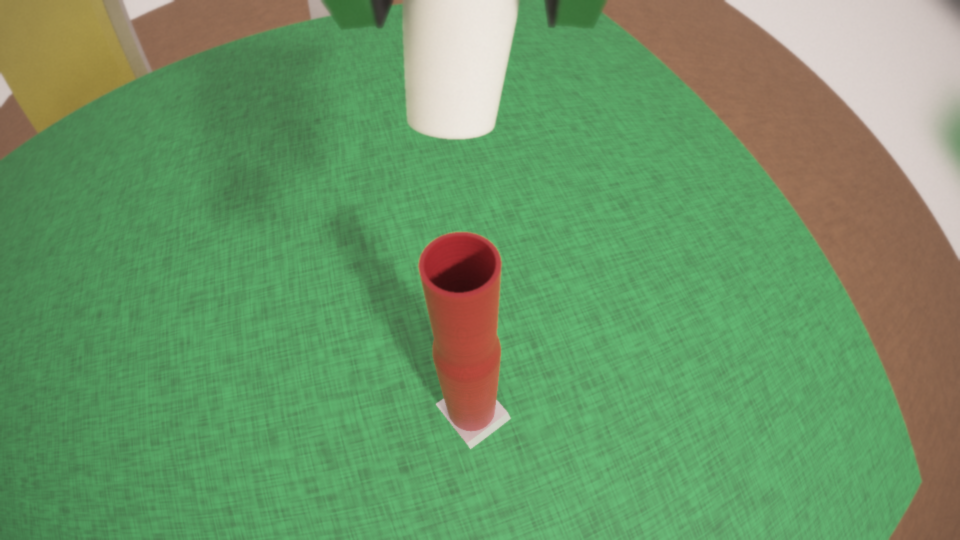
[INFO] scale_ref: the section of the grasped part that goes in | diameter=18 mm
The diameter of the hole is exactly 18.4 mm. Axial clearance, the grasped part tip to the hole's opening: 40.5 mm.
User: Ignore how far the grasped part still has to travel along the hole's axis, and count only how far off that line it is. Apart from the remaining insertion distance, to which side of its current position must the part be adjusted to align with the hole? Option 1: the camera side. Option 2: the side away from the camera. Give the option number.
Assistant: 1
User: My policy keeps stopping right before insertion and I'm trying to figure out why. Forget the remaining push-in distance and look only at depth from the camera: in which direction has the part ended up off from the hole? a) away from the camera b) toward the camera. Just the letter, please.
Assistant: a
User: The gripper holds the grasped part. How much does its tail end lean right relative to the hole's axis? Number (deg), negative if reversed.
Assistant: +6.7
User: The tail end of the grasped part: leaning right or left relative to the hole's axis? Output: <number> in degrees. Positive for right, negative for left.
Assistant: +6.7
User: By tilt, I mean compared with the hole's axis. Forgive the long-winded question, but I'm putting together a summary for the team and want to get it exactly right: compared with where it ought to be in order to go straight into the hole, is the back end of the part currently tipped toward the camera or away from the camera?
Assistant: Away
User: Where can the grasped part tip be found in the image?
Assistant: (451, 119)
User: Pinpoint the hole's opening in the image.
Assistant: (459, 262)
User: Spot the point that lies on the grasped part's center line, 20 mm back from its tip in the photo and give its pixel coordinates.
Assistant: (459, 10)
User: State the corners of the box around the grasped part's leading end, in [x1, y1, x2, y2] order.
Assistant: [407, 104, 494, 138]
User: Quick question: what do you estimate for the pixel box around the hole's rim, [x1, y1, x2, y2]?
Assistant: [423, 235, 496, 292]
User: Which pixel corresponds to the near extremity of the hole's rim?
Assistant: (462, 292)
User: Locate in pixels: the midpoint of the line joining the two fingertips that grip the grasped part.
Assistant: (466, 9)
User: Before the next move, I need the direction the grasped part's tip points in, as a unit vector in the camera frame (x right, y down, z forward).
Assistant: [-0.10, 0.71, 0.70]
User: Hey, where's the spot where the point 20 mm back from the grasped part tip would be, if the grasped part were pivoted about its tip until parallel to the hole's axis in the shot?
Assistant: (445, 14)
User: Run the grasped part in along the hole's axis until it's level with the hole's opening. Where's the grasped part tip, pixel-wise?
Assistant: (460, 259)
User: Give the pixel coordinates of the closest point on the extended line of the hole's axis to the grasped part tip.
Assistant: (450, 122)
